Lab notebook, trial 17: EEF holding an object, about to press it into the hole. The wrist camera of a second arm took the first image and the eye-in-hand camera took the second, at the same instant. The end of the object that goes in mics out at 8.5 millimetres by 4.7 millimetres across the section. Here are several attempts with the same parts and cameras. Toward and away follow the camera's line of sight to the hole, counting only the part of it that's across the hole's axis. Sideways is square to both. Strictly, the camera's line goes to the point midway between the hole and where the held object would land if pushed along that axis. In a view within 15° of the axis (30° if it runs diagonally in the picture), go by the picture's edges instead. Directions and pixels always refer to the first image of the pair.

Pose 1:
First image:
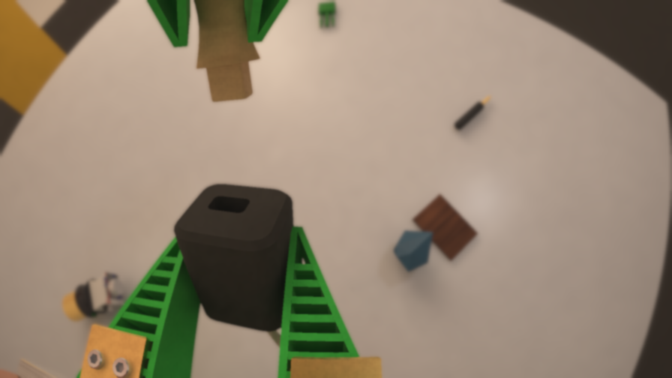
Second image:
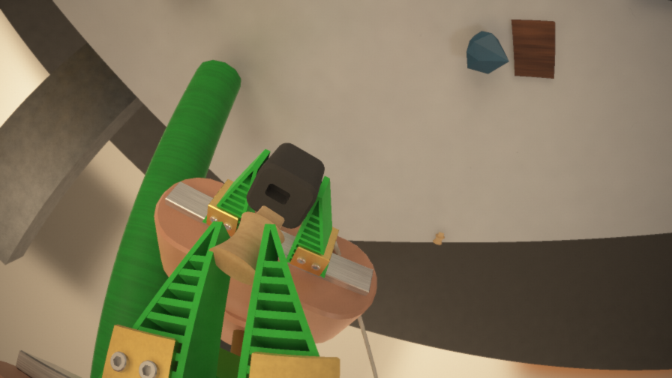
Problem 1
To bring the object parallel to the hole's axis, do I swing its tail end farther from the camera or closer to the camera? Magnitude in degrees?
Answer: Closer, 2°
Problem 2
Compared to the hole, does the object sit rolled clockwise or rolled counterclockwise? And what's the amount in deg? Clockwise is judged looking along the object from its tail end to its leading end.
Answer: Clockwise, 1°
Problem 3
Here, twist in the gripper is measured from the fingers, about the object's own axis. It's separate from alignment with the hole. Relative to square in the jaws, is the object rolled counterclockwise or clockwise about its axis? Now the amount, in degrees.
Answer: Clockwise, 31°
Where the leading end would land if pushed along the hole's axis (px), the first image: (243, 193)
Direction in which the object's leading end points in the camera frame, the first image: [0.06, 0.85, 0.52]

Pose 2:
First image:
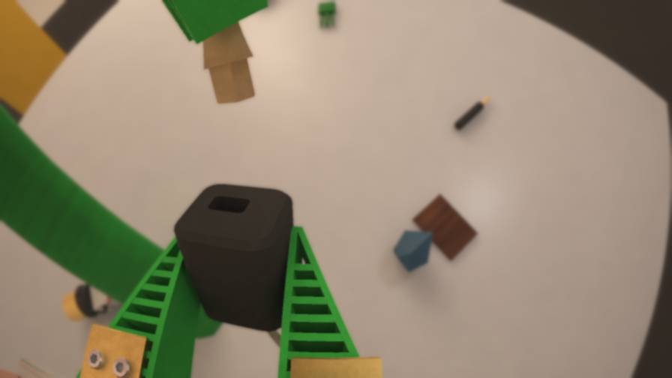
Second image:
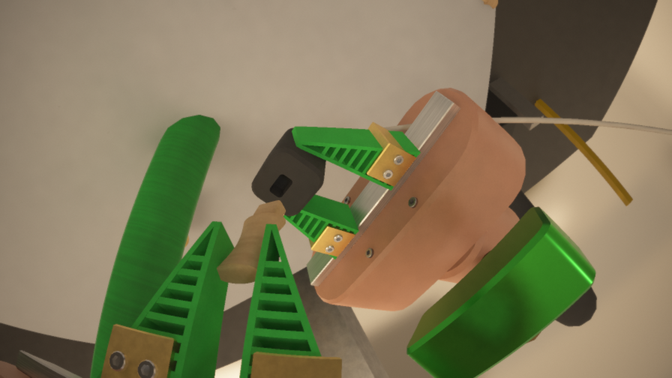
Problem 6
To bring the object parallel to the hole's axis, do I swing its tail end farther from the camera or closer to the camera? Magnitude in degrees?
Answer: Closer, 8°
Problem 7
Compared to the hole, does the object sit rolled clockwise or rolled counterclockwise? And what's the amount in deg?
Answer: Clockwise, 31°
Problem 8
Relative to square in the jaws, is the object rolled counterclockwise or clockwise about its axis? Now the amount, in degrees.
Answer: Counterclockwise, 22°
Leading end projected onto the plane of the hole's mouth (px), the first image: (247, 203)
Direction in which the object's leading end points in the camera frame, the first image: [0.16, 0.88, 0.46]
